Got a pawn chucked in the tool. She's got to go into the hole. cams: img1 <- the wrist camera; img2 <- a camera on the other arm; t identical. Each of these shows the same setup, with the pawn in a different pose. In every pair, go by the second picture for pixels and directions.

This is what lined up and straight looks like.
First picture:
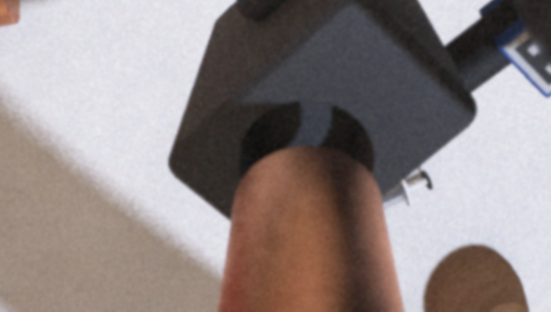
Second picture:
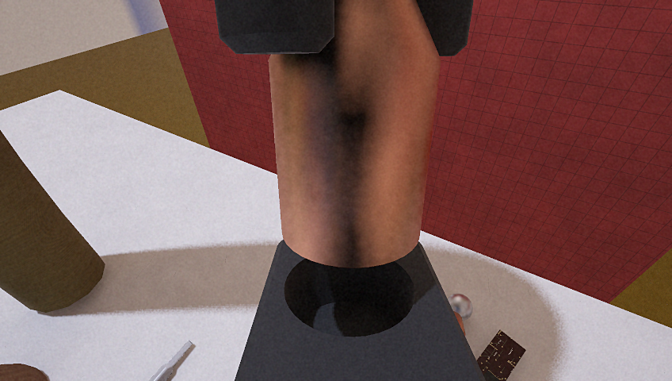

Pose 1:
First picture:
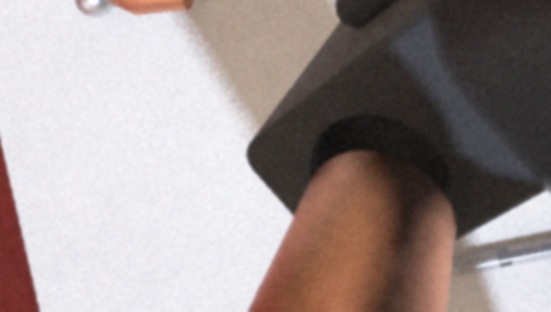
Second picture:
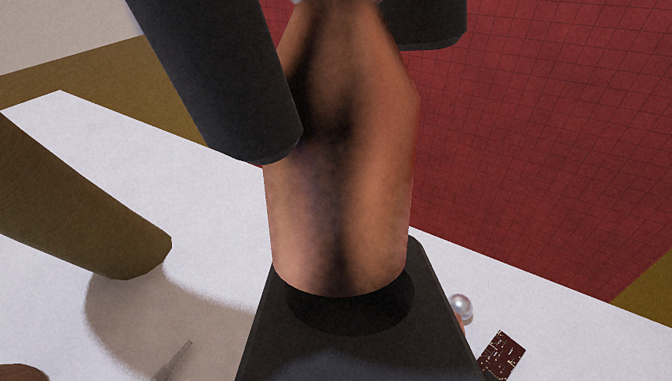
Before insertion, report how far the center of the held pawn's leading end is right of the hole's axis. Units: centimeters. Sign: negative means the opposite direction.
-0.2
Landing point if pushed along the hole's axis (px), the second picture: (338,284)
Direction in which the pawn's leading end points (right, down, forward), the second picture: [0.01, 0.92, 0.39]
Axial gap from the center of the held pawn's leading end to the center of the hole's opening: 0.7 cm
